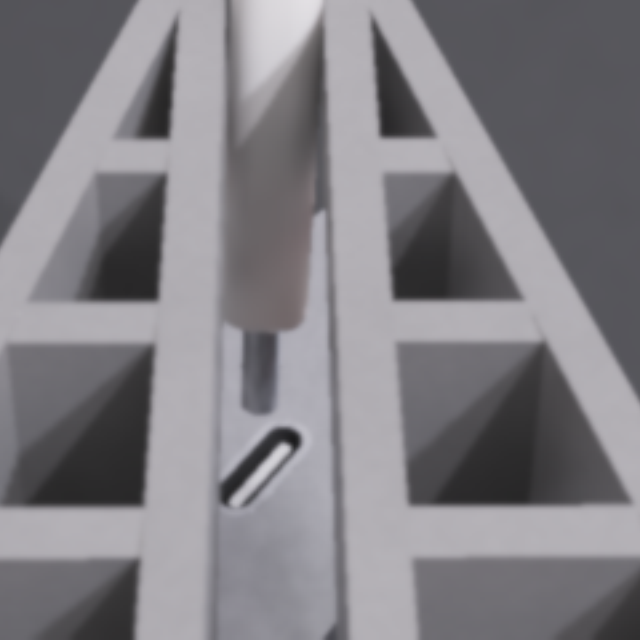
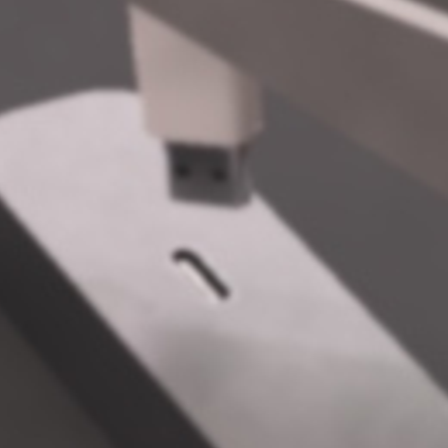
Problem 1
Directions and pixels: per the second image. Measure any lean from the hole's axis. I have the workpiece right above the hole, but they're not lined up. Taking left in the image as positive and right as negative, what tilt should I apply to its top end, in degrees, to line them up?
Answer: -12°
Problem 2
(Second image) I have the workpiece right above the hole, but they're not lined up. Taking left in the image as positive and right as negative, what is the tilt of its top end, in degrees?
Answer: 12°
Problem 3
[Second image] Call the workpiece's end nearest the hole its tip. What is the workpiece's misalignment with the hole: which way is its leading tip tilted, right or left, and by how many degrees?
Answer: Right, 12 degrees
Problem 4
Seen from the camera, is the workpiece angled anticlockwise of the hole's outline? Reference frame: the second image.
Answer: Yes
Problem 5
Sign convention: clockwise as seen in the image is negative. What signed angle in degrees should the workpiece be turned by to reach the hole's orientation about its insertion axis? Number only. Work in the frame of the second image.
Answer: -35
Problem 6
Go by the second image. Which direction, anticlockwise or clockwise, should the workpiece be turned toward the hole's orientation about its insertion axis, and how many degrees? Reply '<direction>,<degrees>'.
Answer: clockwise,35
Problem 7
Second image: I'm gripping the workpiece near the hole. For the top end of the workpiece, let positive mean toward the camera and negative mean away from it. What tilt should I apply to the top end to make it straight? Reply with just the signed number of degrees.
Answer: 7
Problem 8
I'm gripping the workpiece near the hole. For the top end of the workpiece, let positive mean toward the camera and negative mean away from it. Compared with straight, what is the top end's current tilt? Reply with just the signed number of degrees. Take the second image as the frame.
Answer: -7
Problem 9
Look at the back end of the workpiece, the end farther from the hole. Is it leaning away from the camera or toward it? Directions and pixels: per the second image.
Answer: Away
